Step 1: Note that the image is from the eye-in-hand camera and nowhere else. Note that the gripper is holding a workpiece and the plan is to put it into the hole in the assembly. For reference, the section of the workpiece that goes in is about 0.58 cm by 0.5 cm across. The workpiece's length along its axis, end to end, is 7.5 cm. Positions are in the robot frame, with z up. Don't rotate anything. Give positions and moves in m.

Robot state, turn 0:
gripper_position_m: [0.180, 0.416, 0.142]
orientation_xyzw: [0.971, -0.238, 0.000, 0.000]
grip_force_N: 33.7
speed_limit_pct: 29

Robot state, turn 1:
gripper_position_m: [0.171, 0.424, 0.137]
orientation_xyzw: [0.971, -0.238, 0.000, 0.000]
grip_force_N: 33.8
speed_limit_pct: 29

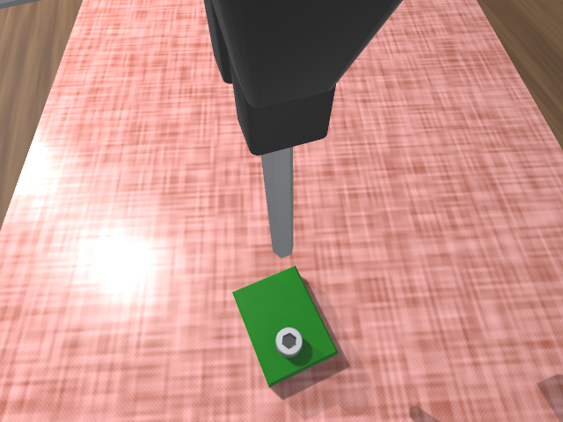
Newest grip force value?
33.8 N
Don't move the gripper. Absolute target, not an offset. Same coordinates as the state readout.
[0.171, 0.424, 0.137]
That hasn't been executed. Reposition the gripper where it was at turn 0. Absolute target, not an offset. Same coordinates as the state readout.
[0.180, 0.416, 0.142]
